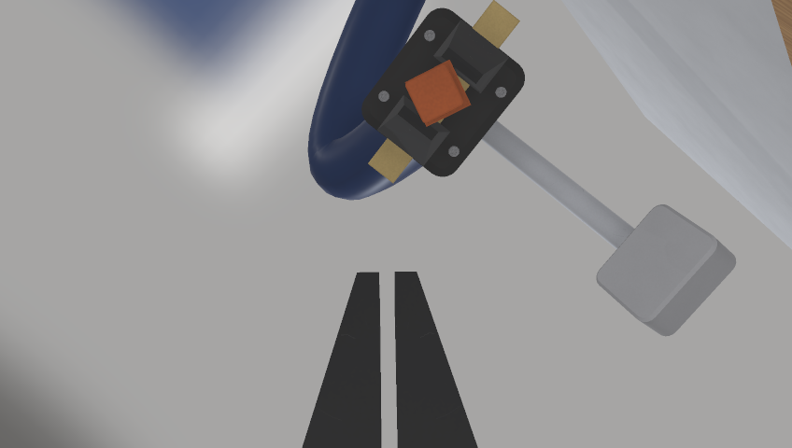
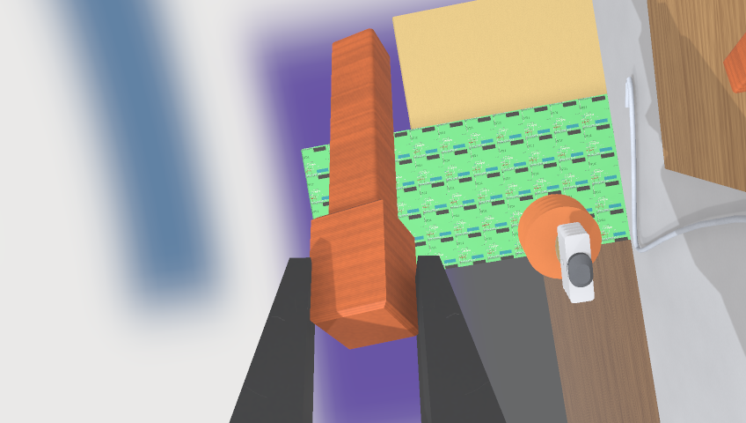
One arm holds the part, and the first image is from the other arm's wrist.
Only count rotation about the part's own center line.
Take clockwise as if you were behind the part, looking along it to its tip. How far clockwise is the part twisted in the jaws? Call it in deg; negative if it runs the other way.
-26
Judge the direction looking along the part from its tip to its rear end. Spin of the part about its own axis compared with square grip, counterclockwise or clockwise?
clockwise
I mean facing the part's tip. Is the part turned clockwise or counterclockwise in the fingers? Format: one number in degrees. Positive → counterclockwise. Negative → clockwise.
-26
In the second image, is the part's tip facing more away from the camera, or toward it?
away
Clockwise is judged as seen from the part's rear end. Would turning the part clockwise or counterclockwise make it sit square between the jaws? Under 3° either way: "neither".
clockwise
